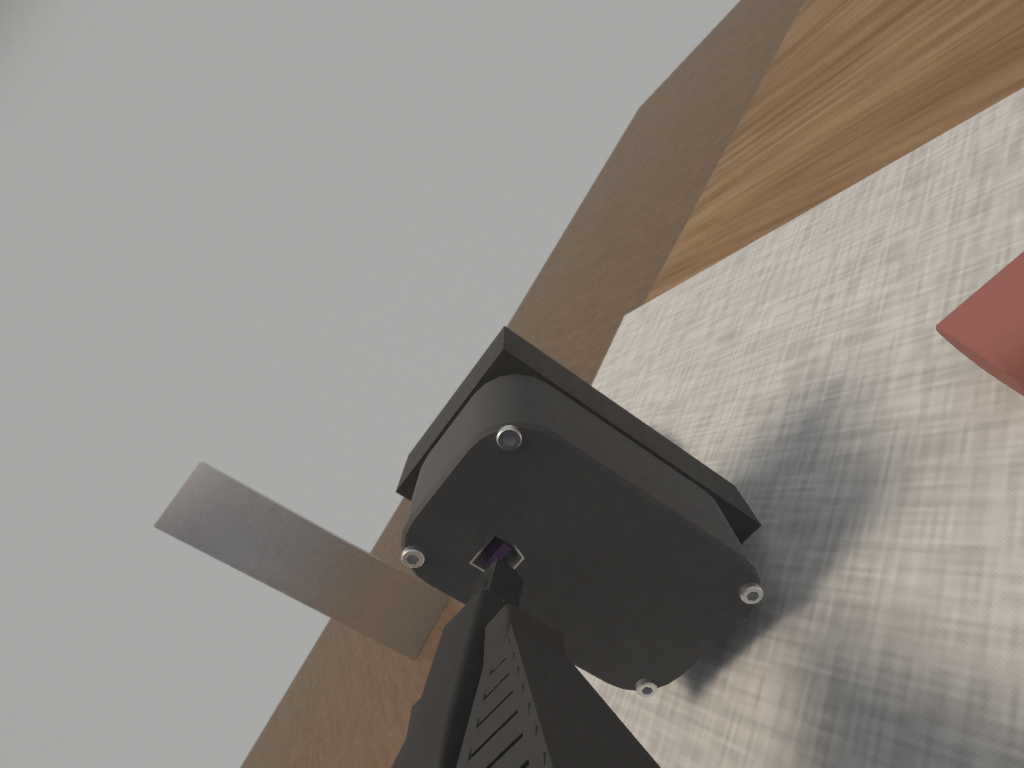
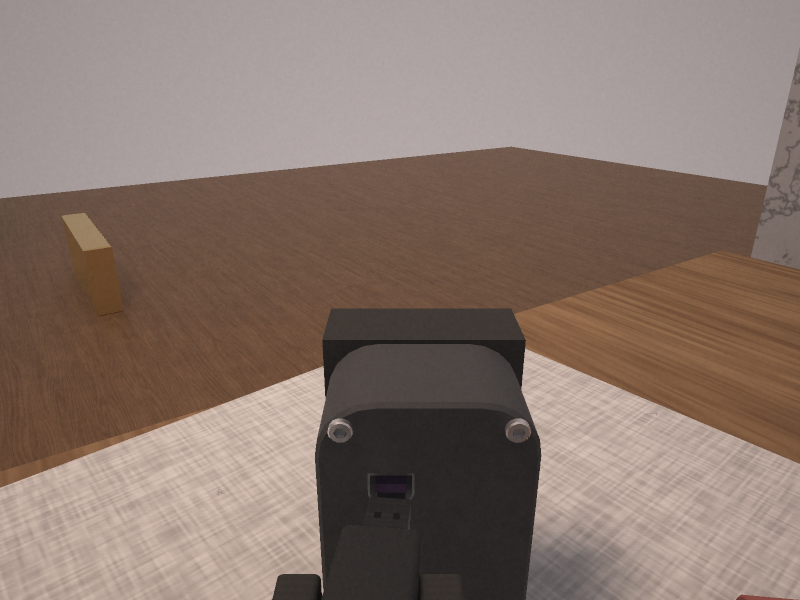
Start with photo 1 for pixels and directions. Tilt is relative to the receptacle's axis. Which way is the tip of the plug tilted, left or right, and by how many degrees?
Right, 8 degrees
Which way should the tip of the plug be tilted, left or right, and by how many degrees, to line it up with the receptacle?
Left, 8 degrees
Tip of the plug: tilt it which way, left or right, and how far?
8° to the left
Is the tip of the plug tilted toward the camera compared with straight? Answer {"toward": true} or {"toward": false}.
{"toward": true}
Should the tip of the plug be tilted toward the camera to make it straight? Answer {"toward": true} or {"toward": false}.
{"toward": false}
